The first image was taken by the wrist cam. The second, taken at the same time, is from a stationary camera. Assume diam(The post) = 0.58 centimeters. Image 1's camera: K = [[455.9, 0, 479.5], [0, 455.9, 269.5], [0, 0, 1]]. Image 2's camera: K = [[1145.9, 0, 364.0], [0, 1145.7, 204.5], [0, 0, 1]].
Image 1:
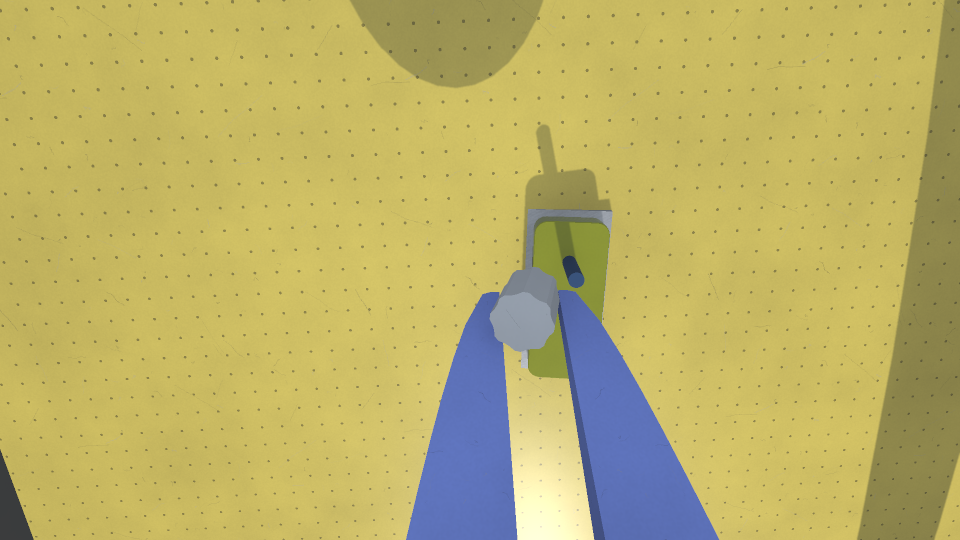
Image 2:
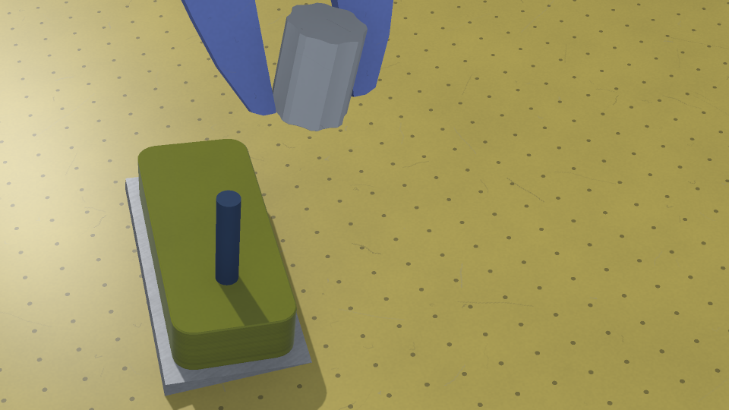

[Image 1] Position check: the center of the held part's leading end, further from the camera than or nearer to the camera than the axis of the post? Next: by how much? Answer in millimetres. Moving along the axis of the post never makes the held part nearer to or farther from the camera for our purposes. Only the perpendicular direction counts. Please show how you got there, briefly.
Image 1: leading end at (531, 293), post at (576, 280)
Image 2: leading end at (308, 109), post at (228, 198)
Let g be the gap along the axis, d the offset away from image 1's camera, and s the offset to the right in image 1
s ≈ -15.2 mm
In image 1 it looks -1.1 mm out along the axis: 0.3 g + 0.94 d + 0.14 s = -1.1
In image 2 it looks 20.1 mm out along the axis: 0.74 g + 0.59 d - 0.31 s = 20.1
Solving: g = 26.7 mm, d = -7.4 mm
Answer: Nearer, 7.4 mm

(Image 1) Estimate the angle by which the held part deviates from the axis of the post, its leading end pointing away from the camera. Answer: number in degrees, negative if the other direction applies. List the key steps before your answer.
Leading end at (531, 293)
20 mm back along its center line: (522, 319)
If it were straight, that would be at (533, 316)
The difference has a component of 1.1 px further from the camera
At about 3.54 px/mm, that's 1.1 / 3.54 = 0.3 mm
Its back end leans asin(0.3 / 20) = 1° that way, so its leading end points nearer to the camera
Answer: -1

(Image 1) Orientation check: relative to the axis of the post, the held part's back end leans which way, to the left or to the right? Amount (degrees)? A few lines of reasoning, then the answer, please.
Leading end at (531, 293)
20 mm back along its center line: (522, 319)
If it were straight, that would be at (533, 316)
The difference has a component of 11.2 px to the left
At about 3.75 px/mm, that's 11.2 / 3.75 = 3.0 mm
Its back end leans asin(3.0 / 20) = 9° that way, so its leading end points to the right
Answer: Left, 9°

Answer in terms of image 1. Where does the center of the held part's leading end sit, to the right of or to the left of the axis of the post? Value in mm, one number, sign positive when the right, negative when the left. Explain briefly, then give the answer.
Leading end at (531, 293), post at (576, 280)
Gap along the axis ≈ 26.7 mm
Pushed straight on, it lands at (530, 270)
Its miss has a component of 42.4 px to the left
Scale that way ≈ 2.78 px/mm
Offset = 42.4 / 2.78 = 15.3 mm
Answer: -15.3
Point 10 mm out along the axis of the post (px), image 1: (579, 288)
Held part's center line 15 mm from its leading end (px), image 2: (321, 50)
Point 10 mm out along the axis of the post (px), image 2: (229, 166)
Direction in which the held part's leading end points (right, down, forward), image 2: [-0.21, 0.78, 0.58]
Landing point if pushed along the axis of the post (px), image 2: (301, 199)

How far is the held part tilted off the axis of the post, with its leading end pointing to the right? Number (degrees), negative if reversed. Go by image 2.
-7

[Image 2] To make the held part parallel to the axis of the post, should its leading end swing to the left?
No
